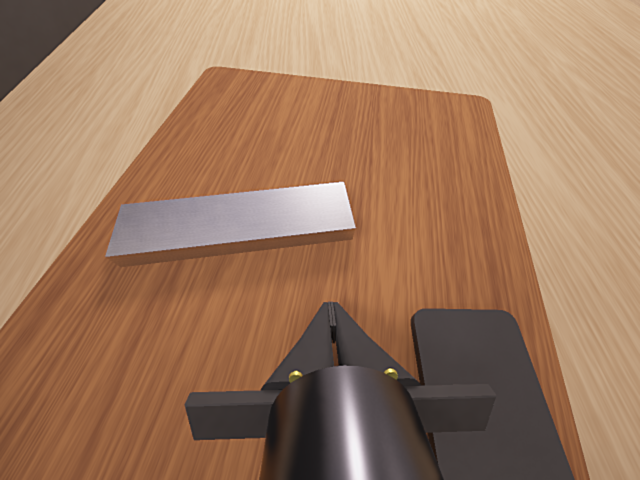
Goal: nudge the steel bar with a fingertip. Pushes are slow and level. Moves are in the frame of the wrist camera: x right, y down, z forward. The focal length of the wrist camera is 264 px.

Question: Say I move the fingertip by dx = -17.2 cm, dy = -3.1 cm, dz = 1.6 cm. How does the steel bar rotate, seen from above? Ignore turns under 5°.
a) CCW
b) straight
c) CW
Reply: b

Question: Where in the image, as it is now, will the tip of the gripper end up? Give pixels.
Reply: (82, 258)
